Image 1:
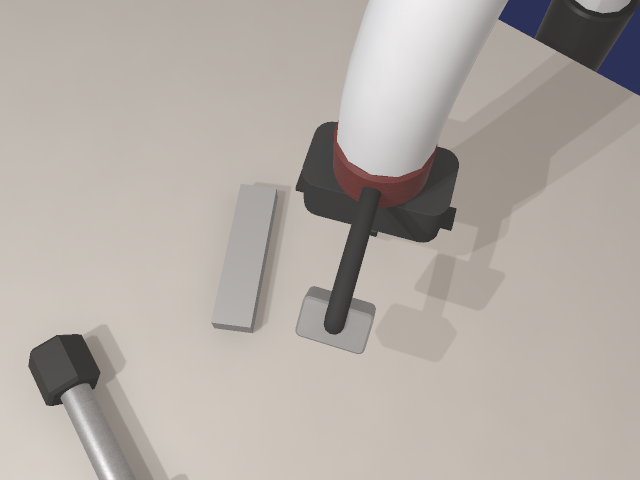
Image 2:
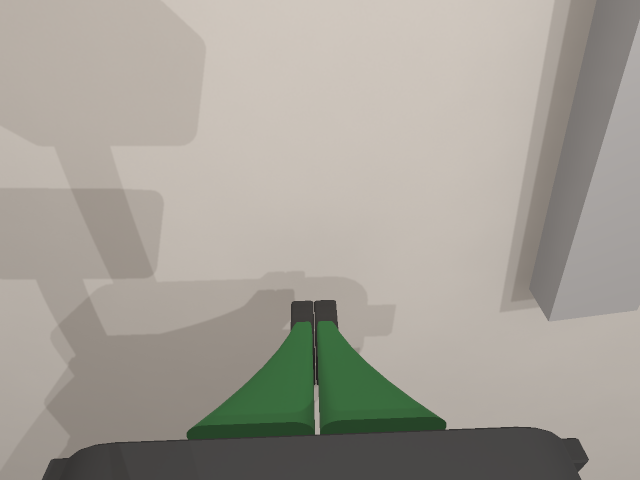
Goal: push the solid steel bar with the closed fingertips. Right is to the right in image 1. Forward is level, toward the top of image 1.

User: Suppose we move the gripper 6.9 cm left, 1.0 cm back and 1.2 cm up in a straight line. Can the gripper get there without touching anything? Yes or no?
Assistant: Yes
